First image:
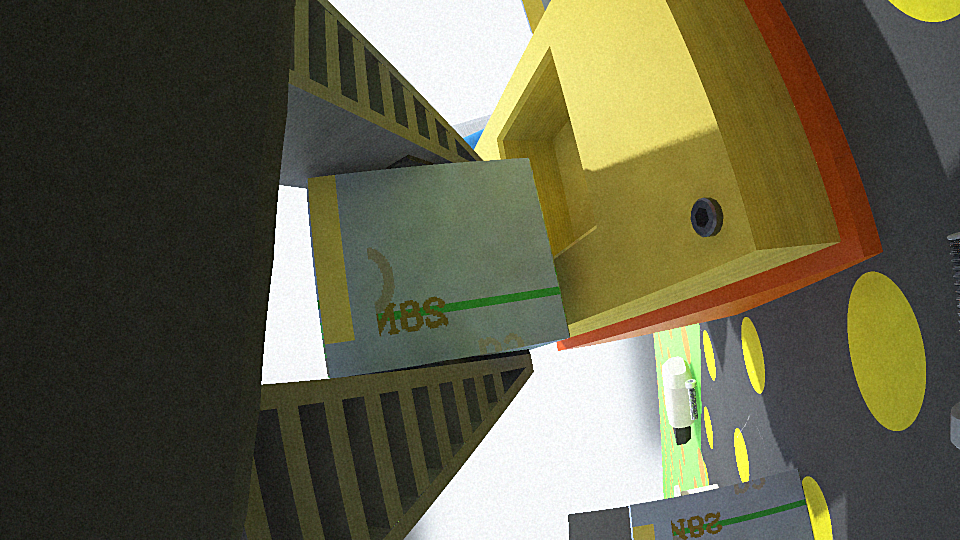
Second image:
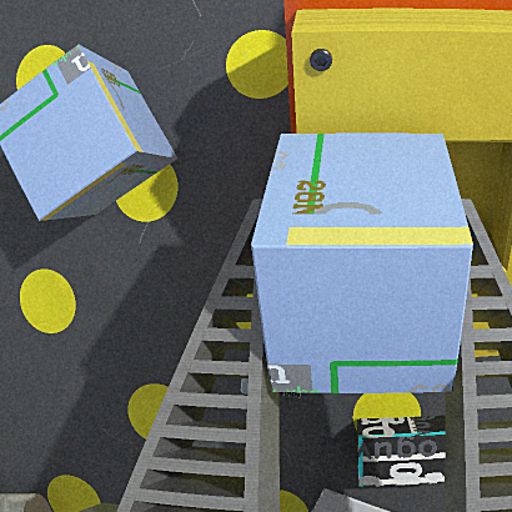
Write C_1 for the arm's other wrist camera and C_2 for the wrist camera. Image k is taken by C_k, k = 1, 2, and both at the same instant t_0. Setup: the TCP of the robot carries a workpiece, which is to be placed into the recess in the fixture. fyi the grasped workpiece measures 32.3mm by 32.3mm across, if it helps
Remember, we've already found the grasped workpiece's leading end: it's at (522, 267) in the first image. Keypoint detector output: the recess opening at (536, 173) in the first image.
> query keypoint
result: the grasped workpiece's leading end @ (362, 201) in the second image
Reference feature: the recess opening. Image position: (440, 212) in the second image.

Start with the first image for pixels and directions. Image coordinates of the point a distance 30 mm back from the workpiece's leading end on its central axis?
(370, 288)
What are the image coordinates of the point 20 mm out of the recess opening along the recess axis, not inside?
(438, 176)
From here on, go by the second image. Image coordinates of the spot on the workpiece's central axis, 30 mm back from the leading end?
(362, 293)
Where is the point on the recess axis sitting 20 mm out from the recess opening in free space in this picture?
(454, 268)
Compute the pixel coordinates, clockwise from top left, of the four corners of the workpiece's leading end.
(281, 132), (442, 132), (433, 262), (290, 262)
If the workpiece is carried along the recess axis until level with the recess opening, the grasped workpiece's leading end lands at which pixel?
(361, 191)
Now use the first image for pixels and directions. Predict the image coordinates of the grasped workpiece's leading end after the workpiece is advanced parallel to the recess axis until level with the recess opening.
(541, 265)
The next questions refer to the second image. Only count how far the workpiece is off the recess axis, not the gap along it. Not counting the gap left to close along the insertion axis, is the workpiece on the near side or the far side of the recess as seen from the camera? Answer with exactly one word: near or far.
near
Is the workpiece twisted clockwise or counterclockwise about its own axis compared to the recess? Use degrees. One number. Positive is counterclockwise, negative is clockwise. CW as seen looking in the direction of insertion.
0
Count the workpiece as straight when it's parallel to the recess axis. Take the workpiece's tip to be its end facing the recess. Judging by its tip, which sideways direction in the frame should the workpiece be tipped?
Left
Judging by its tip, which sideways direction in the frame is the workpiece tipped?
Right
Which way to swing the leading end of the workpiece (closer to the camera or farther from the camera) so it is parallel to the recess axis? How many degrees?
Closer, 2 deg
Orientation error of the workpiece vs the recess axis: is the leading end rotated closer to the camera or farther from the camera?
Farther
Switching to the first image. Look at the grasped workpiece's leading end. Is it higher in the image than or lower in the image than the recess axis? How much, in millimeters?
Lower, 18.7 mm
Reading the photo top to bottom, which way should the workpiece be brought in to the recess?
Toward the top
